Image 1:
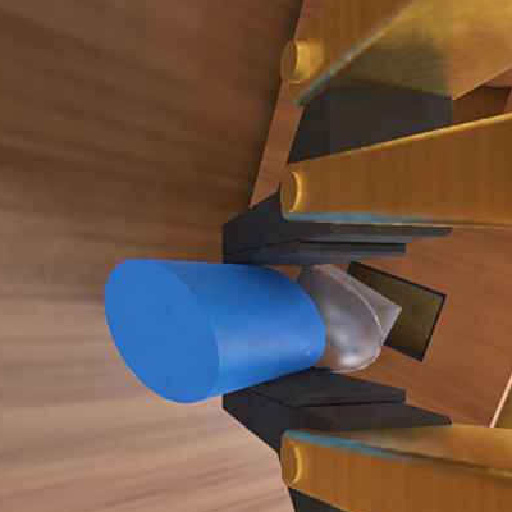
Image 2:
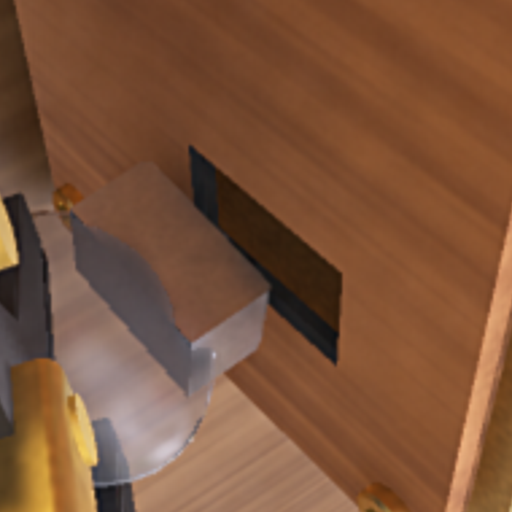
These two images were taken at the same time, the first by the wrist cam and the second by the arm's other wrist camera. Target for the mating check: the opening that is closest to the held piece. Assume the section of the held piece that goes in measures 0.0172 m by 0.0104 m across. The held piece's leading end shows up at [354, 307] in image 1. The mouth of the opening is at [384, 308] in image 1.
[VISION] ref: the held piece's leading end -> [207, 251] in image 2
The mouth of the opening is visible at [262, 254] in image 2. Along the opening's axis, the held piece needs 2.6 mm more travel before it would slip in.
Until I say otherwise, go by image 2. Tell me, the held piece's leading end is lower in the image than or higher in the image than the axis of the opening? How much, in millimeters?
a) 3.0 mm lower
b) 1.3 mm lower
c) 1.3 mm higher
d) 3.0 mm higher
d
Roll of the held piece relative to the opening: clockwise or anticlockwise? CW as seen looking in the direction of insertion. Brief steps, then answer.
Across its tip, its midline runs from [151, 192] to [266, 313]
Matched to the opening, that would run from [152, 201] to [266, 304]
So it's rolled about 10° clockwise
Answer: Clockwise
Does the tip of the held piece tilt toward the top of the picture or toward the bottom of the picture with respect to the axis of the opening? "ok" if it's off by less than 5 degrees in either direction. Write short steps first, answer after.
Tip at [207, 251]
10 mm back along its center line: [119, 310]
If it were straight, that would be at [118, 309]
The difference has a component of 1.6 px toward the bottom of the picture
At about 11.17 px/mm, that's 1.6 / 11.17 = 0.1 mm
Its back end leans asin(0.1 / 10) = 1° that way, so its tip points toward the top of the picture
Answer: ok
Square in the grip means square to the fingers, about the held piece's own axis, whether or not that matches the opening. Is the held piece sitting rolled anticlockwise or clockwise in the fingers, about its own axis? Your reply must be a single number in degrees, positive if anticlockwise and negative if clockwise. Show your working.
Across its tip, its midline runs from [151, 192] to [266, 313]
Square in the fingers, that would run from [158, 225] to [261, 280]
So it's rolled about 30° clockwise
Answer: -30
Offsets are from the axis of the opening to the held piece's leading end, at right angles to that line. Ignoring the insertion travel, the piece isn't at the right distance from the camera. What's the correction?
Bring it closer to the camera.
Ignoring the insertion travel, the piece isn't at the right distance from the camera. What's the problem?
It's too far from the camera.
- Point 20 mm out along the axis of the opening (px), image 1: [323, 313]
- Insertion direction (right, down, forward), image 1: [0.75, -0.03, 0.66]
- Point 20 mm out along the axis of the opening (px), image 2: [78, 376]
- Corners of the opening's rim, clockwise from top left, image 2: [194, 154], [335, 274], [331, 356], [201, 238]
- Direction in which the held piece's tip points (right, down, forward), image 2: [0.82, -0.55, 0.16]
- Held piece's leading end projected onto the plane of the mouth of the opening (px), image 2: [229, 236]
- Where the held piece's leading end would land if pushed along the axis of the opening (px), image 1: [361, 306]
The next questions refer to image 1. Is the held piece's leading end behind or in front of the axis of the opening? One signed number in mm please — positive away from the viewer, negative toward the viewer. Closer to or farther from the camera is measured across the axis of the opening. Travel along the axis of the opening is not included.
4.8
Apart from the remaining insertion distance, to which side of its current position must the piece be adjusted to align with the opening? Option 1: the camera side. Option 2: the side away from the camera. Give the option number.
1
